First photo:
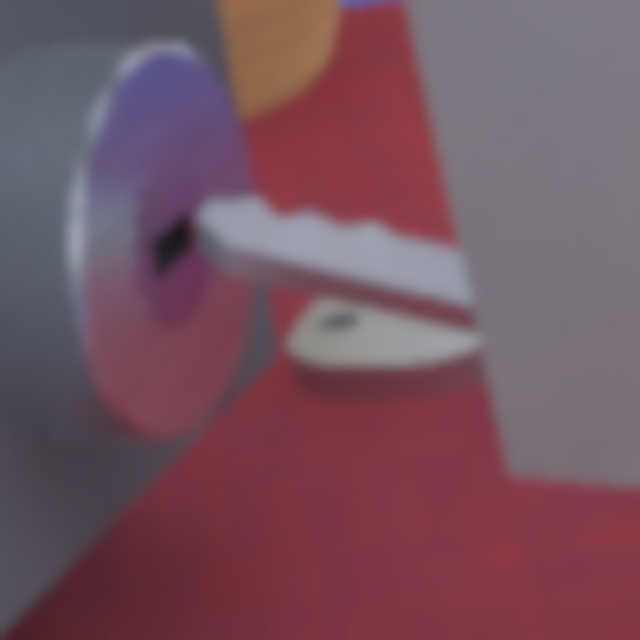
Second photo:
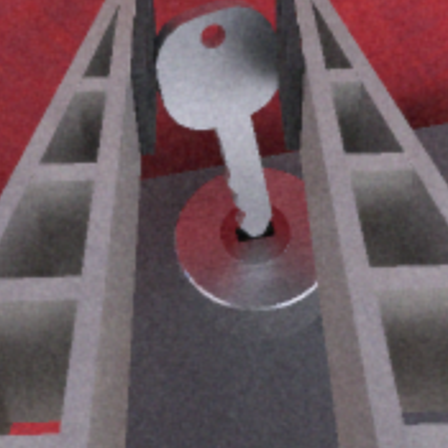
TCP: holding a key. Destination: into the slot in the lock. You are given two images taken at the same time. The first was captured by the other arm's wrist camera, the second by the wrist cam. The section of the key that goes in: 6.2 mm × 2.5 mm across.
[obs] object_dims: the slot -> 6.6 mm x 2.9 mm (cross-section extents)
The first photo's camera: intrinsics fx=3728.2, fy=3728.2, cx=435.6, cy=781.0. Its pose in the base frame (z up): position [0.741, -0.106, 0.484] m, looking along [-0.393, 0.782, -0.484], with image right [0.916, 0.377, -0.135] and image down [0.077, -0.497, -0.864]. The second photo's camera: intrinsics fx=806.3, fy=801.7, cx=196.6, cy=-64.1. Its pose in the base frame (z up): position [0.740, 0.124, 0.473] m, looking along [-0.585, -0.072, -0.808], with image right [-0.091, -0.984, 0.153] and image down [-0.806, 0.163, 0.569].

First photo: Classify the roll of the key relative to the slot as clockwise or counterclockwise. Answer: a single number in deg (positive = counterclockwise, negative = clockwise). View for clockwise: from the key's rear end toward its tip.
11

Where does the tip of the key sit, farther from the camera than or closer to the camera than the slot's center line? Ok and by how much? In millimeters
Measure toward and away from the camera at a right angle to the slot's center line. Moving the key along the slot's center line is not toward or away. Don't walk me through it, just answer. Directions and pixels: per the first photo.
0.5 mm closer

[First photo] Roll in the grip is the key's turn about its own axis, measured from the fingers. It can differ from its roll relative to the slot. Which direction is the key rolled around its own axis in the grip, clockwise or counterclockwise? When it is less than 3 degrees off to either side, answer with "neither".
counterclockwise

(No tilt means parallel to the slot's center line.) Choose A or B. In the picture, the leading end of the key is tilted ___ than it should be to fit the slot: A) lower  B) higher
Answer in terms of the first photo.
B

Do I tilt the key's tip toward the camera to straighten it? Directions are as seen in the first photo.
No.

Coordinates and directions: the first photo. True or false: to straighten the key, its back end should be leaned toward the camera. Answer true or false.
true

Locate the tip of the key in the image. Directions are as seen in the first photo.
[202, 224]

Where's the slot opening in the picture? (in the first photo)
[172, 244]

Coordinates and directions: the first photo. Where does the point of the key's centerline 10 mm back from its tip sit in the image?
[336, 257]

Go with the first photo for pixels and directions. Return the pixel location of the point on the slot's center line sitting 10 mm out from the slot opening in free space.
[299, 247]

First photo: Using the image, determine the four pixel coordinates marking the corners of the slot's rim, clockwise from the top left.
[148, 243], [189, 207], [195, 245], [155, 281]

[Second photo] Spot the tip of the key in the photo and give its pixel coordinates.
[255, 230]

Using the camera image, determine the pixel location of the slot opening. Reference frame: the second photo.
[255, 231]

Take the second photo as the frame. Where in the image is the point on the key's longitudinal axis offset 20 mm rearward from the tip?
[233, 133]

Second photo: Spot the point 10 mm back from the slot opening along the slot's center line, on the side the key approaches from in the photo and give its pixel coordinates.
[252, 196]

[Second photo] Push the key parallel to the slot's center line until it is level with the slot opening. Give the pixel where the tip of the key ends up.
[256, 239]

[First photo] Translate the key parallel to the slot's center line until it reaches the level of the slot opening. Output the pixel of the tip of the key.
[169, 224]

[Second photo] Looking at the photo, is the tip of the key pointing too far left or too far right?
It's pointing too far right.
